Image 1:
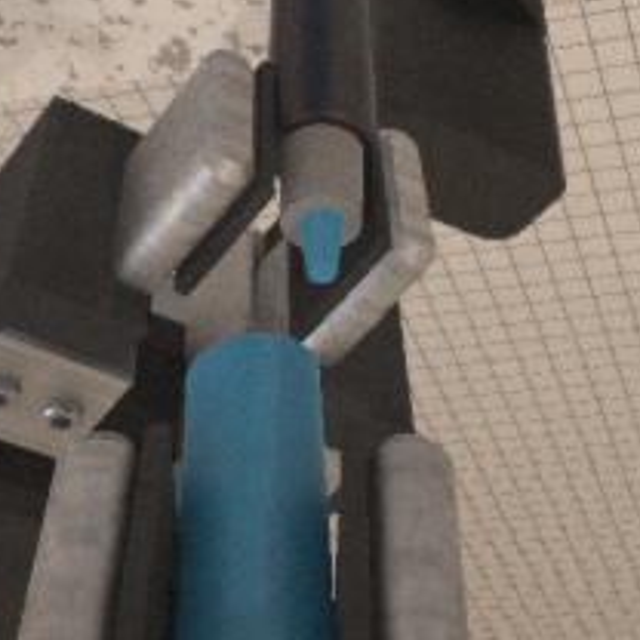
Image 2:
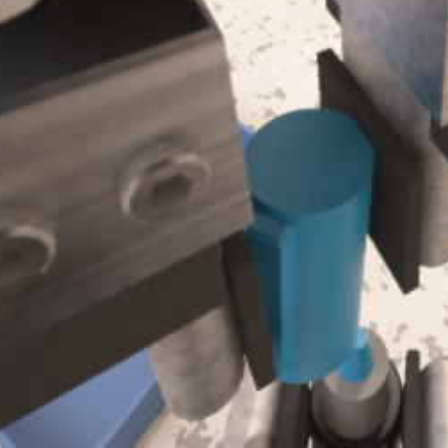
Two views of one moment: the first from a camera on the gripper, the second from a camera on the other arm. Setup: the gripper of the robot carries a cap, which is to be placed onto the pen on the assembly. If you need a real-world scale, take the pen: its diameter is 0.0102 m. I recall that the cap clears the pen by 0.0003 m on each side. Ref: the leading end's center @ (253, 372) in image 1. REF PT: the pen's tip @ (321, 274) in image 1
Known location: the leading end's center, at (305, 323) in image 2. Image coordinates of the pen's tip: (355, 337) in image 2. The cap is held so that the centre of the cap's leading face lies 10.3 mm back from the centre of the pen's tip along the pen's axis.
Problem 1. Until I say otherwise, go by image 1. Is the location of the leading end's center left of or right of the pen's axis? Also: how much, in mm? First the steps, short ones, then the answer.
Leading end at (253, 372), pen at (321, 274)
Gap along the axis ≈ 10.3 mm
Pushed straight on, it lands at (258, 274)
Its miss has a component of 63.5 px left
Scale that way ≈ 9.34 px/mm
Offset = 63.5 / 9.34 = 6.8 mm
Answer: left, 6.8 mm
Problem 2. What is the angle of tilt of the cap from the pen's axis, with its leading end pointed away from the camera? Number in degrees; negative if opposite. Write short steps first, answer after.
If it were straight, the cap would be seen about 59° from end-on
It's seen about 59° from end-on
Its rear end leans 59 - 59 = 0°
Answer: 0
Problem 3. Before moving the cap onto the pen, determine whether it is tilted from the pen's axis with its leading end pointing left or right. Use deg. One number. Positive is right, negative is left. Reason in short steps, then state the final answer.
Leading end at (253, 372)
20 mm back along its center line: (256, 621)
If it were straight, that would be at (240, 622)
The difference has a component of 15.1 px right
At about 12.4 px/mm, that's 15.1 / 12.4 = 1.2 mm
Its rear end leans asin(1.2 / 20) = 3° that way, so its leading end points left
Answer: -3
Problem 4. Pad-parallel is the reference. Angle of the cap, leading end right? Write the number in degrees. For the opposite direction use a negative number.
-5
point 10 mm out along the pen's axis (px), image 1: (322, 368)
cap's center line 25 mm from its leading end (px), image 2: (308, 180)
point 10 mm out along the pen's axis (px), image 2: (355, 294)
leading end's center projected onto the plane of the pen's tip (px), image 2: (308, 367)
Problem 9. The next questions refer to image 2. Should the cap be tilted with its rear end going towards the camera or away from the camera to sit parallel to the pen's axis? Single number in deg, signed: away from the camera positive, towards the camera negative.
-1
